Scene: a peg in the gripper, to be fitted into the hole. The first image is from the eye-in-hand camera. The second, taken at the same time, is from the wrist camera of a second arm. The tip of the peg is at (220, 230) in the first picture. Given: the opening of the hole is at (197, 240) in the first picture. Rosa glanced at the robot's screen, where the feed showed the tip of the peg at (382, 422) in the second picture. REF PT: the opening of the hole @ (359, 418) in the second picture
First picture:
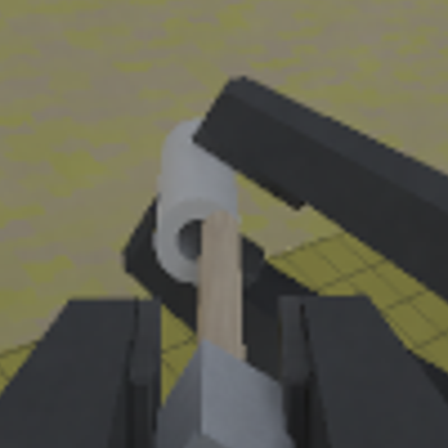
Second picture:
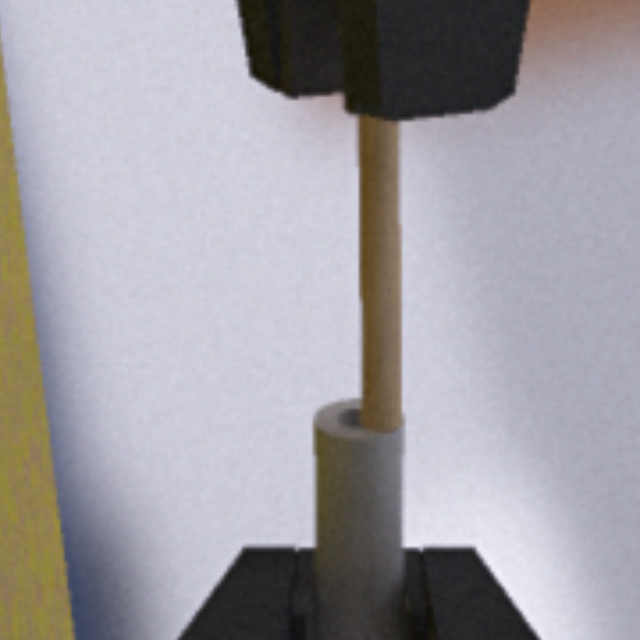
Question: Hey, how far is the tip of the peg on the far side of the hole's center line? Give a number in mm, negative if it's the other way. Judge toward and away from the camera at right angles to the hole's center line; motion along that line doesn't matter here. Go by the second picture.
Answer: -2
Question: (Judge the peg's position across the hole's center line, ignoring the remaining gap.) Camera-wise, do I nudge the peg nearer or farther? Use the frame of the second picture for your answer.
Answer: farther
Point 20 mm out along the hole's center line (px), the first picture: (197, 301)
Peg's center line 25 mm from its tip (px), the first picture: (220, 307)
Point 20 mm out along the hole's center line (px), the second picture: (359, 262)
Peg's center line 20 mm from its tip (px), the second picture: (380, 264)
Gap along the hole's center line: 0 mm
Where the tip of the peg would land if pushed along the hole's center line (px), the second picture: (382, 424)
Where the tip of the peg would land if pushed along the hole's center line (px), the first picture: (220, 229)
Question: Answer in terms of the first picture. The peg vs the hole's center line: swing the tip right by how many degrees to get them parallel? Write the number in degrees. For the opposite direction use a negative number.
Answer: -1
